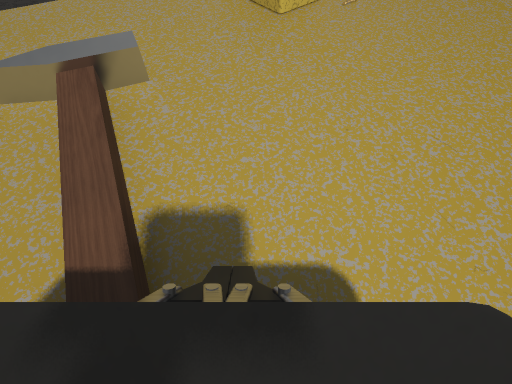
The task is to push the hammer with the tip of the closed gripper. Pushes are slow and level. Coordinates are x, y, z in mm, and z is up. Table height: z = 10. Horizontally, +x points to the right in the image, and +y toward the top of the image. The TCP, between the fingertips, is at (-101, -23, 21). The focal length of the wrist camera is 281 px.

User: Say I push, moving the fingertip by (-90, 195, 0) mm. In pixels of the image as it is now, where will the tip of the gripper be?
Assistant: (139, 52)

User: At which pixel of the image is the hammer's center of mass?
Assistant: (84, 76)

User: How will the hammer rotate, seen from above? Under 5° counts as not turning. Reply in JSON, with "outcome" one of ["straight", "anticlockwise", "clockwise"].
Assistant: {"outcome": "anticlockwise"}

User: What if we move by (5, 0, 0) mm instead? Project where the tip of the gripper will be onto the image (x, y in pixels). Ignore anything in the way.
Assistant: (243, 276)

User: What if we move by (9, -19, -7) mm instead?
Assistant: (252, 327)
